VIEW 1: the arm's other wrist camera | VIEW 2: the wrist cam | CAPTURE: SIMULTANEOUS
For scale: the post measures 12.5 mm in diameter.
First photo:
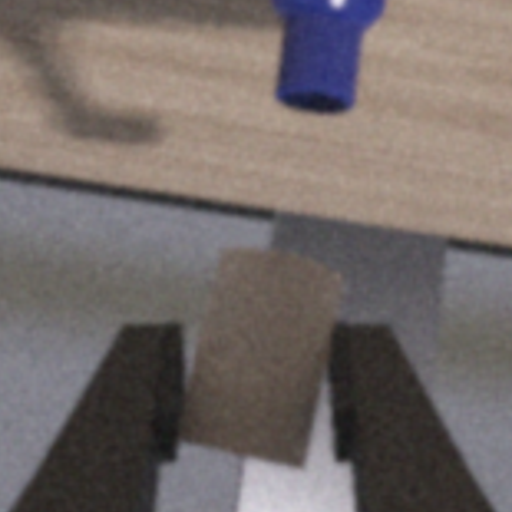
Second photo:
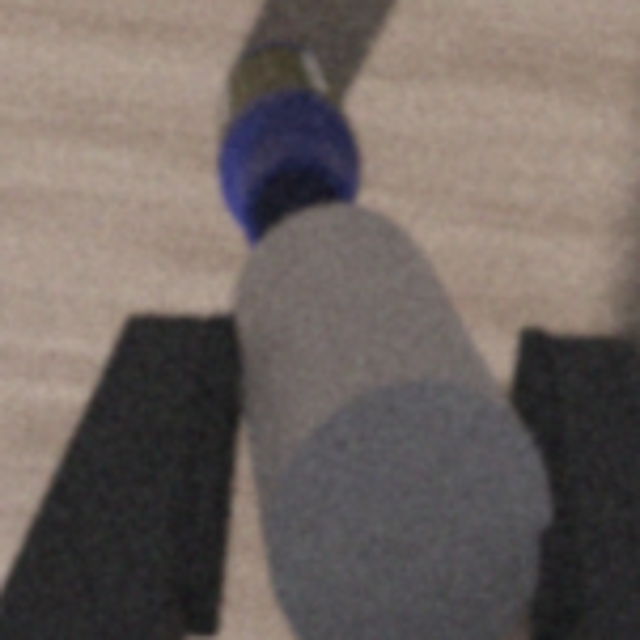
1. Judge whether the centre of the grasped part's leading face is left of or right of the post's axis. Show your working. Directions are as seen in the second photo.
Leading end at (333, 310), post at (298, 217)
Gap along the axis ≈ 25.3 mm
Pushed straight on, it lands at (312, 211)
Its miss has a component of 14.3 px right
Scale that way ≈ 9.1 px/mm
Offset = 14.3 / 9.1 = 1.6 mm
Answer: right

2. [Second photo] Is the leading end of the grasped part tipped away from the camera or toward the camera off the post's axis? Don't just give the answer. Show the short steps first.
If it were straight, the grasped part would be seen about 23° from end-on
It's seen about 29° from end-on
Its rear end leans 29 - 23 = 6° away from the camera, so its leading end points toward the camera
Answer: toward
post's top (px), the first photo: (314, 102)
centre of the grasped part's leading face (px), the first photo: (282, 266)
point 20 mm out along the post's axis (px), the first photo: (297, 231)
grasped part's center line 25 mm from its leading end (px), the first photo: (242, 439)
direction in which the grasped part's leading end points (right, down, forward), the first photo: [0.22, -0.94, 0.27]
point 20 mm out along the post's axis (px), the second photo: (312, 292)
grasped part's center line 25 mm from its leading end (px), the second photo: (403, 507)
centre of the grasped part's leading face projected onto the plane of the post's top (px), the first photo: (304, 102)

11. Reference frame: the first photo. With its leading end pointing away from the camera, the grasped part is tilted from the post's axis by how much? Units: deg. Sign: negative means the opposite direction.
5

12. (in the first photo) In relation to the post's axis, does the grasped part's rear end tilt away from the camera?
no
